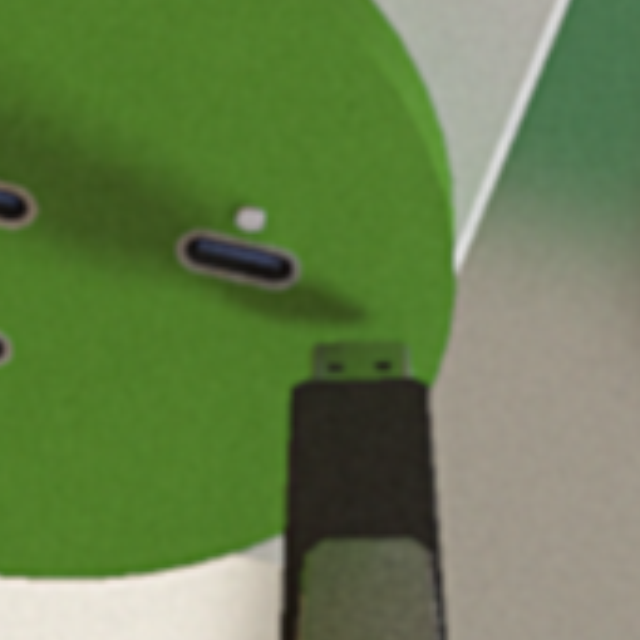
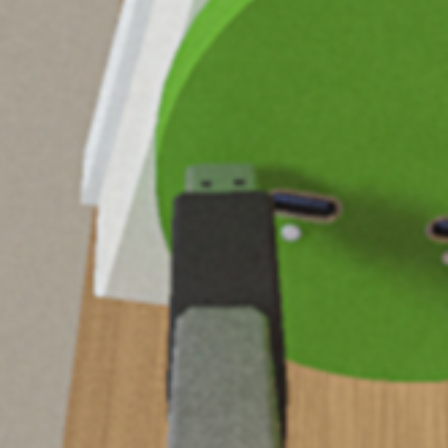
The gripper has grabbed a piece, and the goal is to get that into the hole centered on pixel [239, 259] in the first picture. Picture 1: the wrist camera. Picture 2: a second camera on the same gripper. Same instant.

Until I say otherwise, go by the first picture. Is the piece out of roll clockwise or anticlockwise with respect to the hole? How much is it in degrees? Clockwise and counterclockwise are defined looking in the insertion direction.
anticlockwise, 16.1°

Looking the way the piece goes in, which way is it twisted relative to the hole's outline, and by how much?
Counterclockwise, 16.1°

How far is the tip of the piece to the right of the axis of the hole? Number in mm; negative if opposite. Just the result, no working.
10

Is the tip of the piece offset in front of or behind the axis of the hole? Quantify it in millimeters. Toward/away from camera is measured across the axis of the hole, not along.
behind, 7 mm

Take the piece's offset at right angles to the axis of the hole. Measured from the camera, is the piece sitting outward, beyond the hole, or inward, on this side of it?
Outward

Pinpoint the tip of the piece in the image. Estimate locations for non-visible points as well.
(359, 350)

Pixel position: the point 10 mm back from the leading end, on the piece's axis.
(360, 439)

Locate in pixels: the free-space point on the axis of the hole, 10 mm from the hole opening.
(224, 344)

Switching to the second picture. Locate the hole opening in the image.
(302, 205)

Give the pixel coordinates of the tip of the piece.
(222, 171)

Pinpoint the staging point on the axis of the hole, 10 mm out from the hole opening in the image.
(313, 267)

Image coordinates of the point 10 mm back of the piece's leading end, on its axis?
(223, 235)

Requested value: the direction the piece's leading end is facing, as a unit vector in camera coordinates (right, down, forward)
[-0.02, -0.58, 0.81]

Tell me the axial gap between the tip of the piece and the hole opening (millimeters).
2 mm

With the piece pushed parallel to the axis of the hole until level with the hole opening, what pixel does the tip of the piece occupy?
(221, 160)

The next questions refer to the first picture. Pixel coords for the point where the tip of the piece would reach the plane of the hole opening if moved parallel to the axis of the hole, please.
(360, 334)
